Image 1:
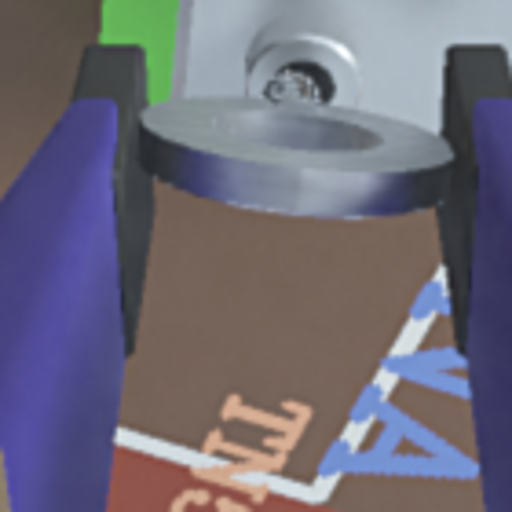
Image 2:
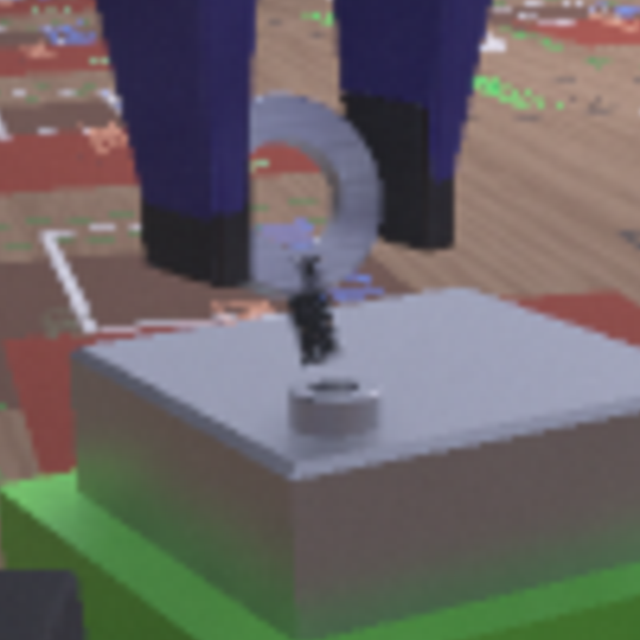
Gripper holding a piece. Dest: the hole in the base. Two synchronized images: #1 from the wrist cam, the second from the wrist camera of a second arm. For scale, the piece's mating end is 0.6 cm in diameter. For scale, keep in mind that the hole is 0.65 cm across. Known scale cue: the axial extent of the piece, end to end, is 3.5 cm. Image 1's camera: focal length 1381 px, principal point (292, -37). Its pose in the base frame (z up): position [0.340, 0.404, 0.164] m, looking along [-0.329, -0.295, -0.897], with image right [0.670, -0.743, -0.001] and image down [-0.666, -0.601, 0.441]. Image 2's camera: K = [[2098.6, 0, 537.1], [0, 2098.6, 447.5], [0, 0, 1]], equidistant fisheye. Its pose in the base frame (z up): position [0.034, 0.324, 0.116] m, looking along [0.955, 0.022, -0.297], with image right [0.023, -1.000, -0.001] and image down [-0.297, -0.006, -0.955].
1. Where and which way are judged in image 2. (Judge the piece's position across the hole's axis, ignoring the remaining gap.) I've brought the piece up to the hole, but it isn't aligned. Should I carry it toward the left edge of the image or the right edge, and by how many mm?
The right edge, 1.4 mm
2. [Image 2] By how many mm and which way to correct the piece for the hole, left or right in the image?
1.4 mm right
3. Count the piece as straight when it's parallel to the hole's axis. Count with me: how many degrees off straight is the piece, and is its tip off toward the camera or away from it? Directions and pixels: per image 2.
18 degrees, toward the camera.
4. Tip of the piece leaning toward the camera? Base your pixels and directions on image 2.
Yes
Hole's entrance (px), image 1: (303, 88)
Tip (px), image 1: (290, 101)
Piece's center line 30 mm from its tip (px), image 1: (297, 177)
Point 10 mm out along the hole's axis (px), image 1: (304, 144)
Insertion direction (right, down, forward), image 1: [0.00, -0.44, 0.90]
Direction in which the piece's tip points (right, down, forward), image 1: [-0.02, -0.09, 1.00]
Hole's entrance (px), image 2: (334, 387)
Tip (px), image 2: (322, 362)
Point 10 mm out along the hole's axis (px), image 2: (332, 310)
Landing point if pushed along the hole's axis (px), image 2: (323, 388)
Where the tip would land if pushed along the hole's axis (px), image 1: (290, 83)
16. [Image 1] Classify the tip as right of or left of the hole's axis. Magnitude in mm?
Left, 1.3 mm
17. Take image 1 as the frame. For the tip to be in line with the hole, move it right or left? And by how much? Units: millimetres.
Right, 1.3 mm
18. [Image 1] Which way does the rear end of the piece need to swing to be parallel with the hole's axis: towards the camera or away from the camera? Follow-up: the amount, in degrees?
Away, 21 degrees
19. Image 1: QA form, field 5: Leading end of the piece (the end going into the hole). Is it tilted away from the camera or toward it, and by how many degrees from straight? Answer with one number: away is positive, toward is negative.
21°
